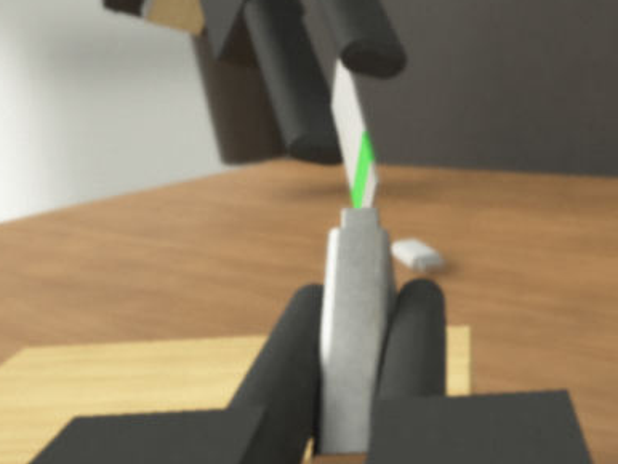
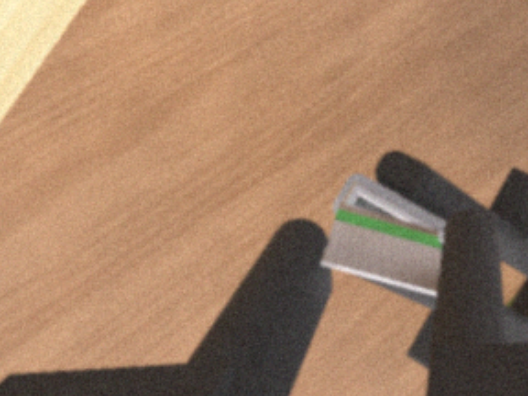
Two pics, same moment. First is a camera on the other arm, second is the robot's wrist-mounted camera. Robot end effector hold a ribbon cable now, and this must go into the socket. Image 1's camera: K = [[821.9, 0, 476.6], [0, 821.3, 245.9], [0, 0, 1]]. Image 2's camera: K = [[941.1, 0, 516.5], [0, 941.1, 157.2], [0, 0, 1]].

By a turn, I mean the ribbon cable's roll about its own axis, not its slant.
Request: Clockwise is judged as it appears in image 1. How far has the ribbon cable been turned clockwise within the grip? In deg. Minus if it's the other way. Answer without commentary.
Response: -21
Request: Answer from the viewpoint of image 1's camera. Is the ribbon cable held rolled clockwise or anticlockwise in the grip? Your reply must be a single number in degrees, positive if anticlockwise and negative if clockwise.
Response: +21
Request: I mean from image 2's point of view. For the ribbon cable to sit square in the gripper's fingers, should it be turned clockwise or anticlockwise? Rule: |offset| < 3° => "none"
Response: Anticlockwise
